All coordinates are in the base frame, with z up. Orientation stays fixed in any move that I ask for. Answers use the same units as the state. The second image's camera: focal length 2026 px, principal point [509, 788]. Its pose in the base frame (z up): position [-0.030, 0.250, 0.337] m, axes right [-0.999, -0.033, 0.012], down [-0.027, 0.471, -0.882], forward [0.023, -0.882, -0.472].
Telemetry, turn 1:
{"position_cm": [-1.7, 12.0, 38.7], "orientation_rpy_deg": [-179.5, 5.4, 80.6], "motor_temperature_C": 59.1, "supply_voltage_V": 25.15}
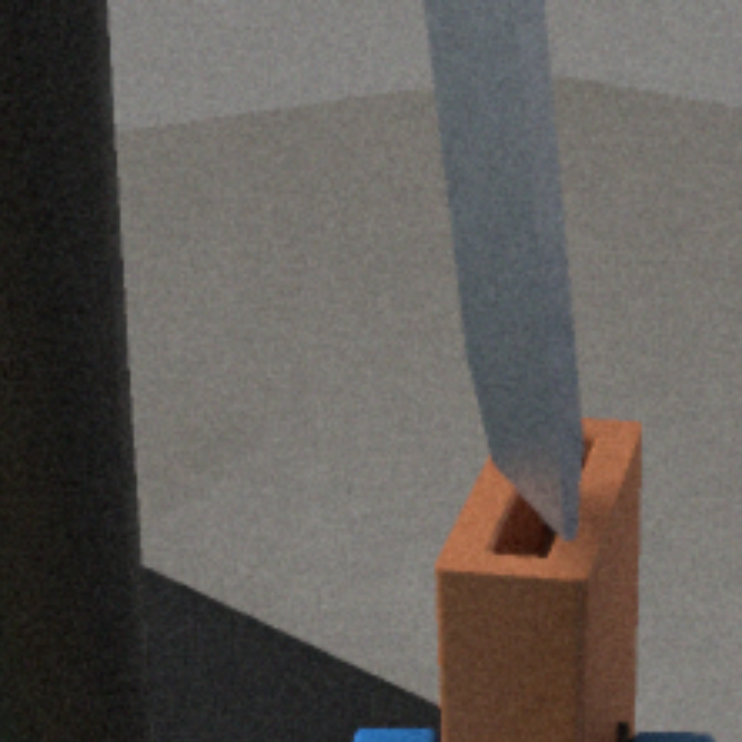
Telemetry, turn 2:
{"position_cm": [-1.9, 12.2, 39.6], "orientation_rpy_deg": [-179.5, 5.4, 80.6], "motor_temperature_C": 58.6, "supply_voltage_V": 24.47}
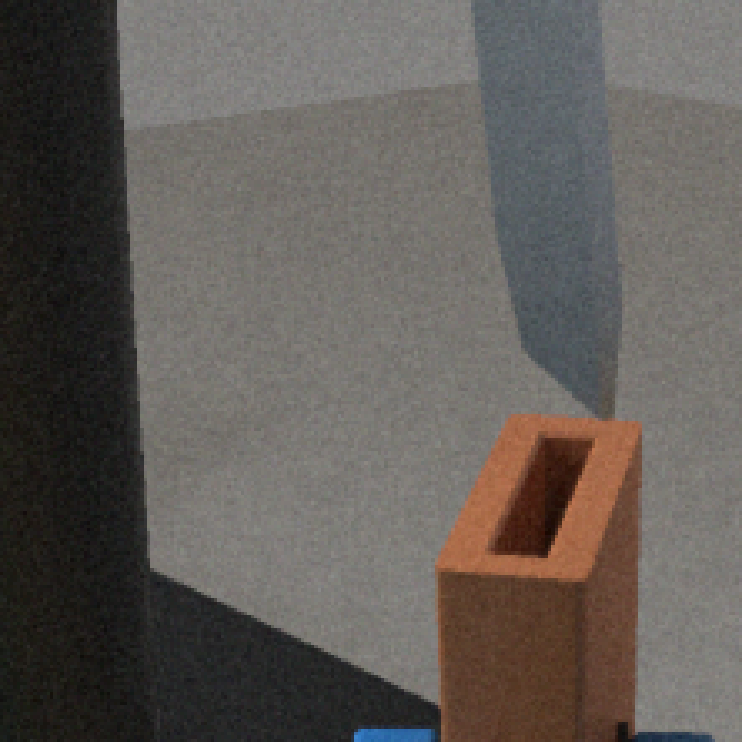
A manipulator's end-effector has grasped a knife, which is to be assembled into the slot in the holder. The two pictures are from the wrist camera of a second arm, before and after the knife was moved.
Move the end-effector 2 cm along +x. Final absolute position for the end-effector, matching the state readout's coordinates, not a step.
[0.1, 12.2, 39.6]

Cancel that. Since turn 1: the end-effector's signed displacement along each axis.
[-0.2, 0.2, 0.9]
